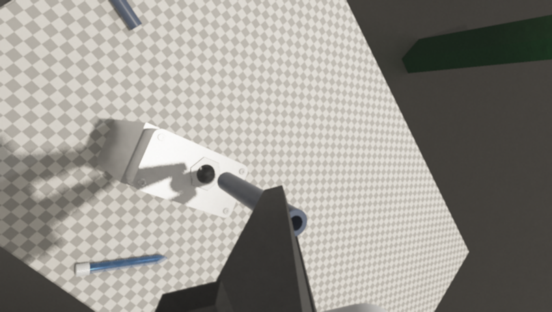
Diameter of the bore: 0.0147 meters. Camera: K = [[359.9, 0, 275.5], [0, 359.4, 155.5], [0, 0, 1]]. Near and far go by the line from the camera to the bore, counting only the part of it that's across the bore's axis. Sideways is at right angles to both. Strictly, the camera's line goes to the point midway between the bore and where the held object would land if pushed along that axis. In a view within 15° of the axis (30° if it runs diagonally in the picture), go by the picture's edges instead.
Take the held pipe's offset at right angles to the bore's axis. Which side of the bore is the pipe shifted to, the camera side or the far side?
The far side, 4.1 mm.
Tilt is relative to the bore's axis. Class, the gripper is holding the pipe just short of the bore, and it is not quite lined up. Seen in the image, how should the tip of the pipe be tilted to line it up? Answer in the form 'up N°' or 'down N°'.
down 4.3°
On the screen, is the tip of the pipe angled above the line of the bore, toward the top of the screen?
Yes
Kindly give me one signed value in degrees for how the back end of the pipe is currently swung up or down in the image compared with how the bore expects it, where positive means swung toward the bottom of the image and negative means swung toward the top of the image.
+4.3°
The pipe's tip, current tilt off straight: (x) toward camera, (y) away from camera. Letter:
y
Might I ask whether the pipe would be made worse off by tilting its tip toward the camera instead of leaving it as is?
No
